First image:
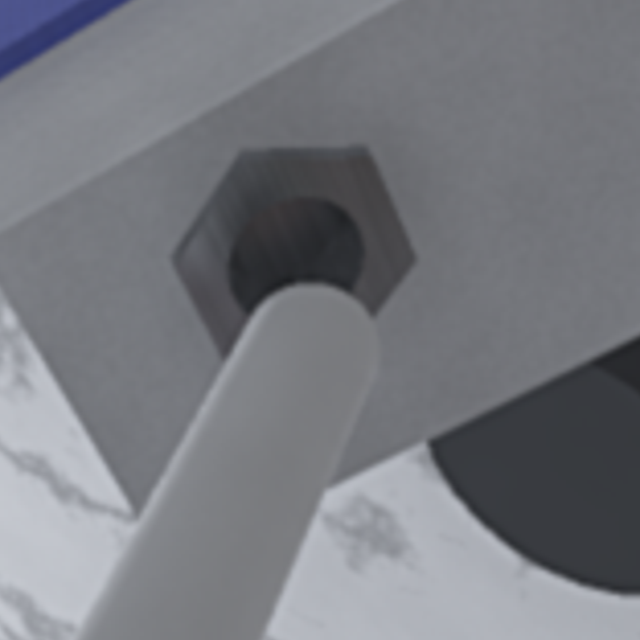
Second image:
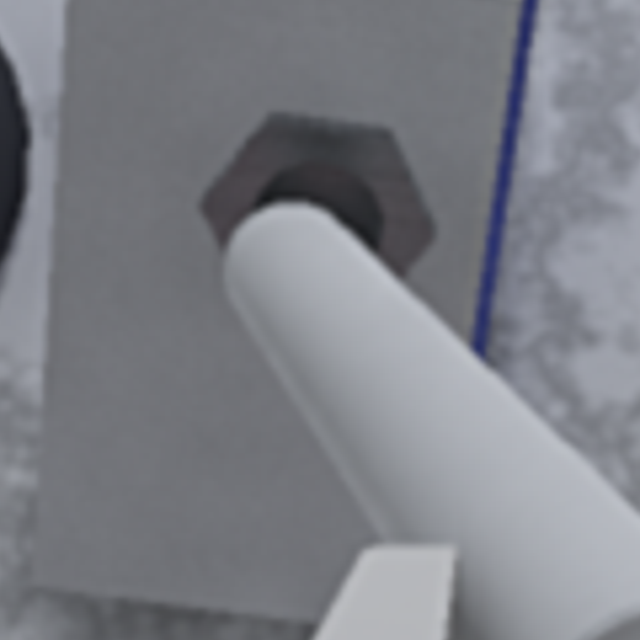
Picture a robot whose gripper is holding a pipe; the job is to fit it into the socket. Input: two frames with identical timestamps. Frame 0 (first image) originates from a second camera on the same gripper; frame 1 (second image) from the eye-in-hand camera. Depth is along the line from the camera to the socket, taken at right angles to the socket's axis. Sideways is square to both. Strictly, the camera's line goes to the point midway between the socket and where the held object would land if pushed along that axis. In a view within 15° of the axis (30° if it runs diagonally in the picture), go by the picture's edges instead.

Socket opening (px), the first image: (295, 263)
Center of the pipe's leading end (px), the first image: (311, 350)
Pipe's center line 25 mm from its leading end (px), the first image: (252, 470)
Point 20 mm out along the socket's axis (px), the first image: (336, 357)
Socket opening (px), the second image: (317, 222)
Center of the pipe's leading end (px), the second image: (290, 269)
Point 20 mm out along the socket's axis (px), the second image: (295, 315)
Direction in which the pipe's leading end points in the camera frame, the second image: [-0.24, -0.16, 0.96]
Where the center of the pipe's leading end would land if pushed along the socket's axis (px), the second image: (306, 205)
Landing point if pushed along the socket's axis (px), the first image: (284, 283)
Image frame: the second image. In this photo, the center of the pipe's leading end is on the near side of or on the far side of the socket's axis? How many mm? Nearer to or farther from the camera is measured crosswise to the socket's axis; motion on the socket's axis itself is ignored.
Near side, 2 mm
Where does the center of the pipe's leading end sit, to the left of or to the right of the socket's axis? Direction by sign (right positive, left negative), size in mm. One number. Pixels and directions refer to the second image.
-2
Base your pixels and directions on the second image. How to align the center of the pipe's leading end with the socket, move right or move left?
Right
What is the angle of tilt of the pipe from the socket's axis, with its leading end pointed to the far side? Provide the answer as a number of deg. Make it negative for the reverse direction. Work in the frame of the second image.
+20
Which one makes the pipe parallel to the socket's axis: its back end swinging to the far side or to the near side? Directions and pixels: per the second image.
Far side
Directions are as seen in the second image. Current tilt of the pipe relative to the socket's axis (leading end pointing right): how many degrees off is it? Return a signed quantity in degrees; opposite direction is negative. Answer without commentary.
-10
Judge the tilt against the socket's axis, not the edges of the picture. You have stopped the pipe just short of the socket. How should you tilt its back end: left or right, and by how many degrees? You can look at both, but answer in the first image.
Right, 19°
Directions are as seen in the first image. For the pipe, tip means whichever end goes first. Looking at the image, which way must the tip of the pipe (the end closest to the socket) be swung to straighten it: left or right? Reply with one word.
left
